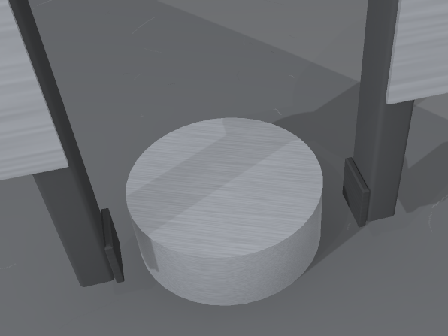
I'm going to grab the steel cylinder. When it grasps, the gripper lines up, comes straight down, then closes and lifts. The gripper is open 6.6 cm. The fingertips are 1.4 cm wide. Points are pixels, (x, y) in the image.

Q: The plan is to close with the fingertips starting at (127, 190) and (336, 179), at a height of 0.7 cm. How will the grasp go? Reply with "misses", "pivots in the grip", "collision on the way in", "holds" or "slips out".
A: holds
